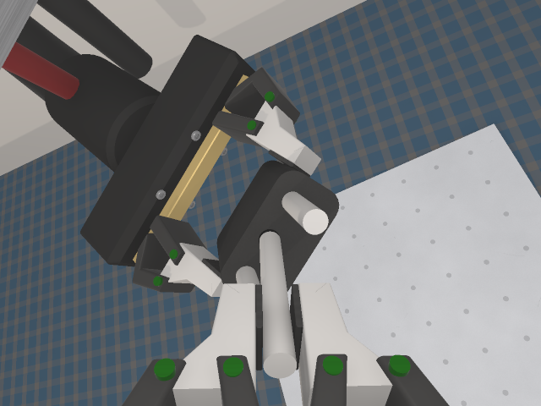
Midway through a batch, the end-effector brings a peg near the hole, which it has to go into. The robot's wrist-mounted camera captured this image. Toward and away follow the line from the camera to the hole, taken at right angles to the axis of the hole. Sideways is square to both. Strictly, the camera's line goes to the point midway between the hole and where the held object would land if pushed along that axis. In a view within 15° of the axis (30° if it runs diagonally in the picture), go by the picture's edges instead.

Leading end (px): (269, 240)
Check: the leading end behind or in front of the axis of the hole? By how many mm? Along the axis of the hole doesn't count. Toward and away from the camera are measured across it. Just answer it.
0.0 mm
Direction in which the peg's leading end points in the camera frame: [-0.03, -0.38, 0.92]
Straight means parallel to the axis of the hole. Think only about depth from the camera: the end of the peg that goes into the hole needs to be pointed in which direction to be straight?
Away from the camera
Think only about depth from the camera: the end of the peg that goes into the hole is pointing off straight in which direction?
Toward the camera
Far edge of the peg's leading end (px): (274, 248)
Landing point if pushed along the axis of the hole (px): (269, 239)
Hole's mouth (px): (269, 239)
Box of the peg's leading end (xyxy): [259, 231, 280, 250]
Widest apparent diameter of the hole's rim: 21 px
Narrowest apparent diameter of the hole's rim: 20 px
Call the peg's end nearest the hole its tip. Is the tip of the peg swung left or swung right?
It's swung right.
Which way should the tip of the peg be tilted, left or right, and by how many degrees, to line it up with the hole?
Left, 12 degrees
